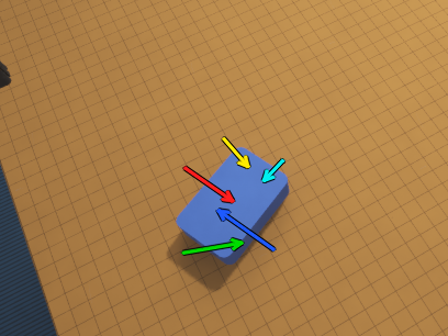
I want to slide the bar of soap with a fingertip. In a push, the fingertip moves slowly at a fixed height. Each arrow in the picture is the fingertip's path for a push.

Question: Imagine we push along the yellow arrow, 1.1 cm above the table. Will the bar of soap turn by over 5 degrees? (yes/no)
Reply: yes
